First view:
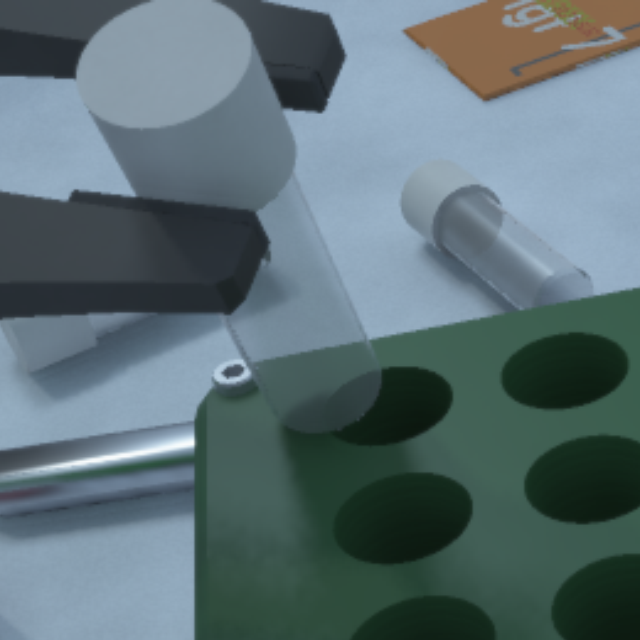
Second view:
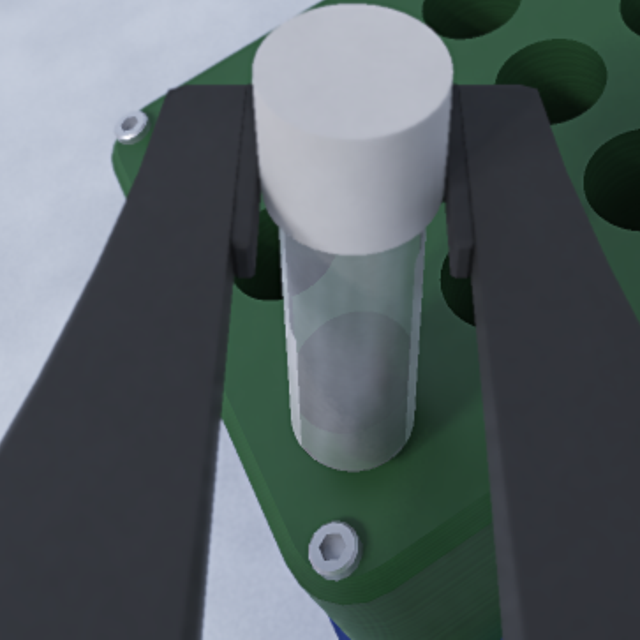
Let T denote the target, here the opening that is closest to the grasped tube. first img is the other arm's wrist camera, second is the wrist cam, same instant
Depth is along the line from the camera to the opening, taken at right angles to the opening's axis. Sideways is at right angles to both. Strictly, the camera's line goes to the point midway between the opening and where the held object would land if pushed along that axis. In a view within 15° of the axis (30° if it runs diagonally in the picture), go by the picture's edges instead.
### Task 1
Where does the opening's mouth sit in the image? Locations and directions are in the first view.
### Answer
[388, 405]
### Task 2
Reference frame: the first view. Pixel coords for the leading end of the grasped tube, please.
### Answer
[326, 389]
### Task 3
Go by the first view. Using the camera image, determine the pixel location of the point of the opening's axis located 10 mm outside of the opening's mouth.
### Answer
[368, 332]
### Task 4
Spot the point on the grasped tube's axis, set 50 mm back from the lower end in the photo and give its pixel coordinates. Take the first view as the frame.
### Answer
[168, 70]
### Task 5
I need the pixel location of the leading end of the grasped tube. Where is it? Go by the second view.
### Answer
[352, 418]
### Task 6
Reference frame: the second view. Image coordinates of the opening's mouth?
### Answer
[352, 369]
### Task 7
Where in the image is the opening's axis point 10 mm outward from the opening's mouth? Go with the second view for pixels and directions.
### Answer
[323, 325]
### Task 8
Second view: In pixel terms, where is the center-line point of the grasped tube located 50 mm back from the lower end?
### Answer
[352, 77]
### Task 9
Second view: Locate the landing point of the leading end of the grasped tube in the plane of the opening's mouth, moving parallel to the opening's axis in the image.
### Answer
[358, 426]
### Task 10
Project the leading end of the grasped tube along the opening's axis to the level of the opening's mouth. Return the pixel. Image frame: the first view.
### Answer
[330, 403]
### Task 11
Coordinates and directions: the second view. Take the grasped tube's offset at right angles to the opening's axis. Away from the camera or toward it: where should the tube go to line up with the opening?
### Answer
Away from it
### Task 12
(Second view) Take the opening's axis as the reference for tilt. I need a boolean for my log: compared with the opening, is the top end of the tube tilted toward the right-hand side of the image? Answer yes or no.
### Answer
yes
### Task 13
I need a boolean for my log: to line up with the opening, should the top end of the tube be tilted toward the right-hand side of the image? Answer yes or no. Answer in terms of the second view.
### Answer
no
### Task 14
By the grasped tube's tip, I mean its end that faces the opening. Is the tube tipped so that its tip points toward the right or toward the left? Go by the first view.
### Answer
Its tip points toward the right.
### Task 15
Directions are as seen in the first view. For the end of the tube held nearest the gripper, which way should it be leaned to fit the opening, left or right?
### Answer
right
